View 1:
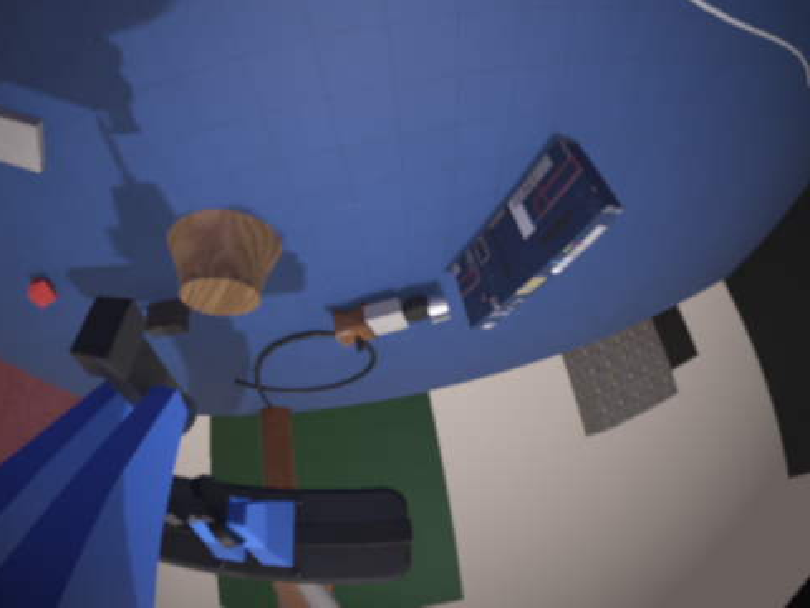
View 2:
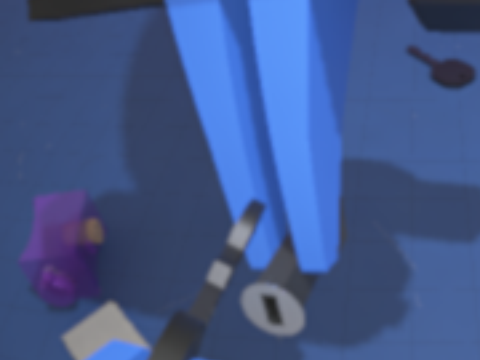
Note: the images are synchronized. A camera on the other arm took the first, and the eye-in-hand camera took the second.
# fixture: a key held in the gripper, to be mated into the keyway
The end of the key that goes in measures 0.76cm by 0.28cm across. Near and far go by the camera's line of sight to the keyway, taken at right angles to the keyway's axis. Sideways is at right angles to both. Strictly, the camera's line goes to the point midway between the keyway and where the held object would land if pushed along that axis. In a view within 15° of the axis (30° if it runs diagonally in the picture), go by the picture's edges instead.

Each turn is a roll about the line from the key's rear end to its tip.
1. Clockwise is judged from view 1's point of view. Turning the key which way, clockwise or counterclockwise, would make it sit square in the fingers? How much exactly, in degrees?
30° clockwise
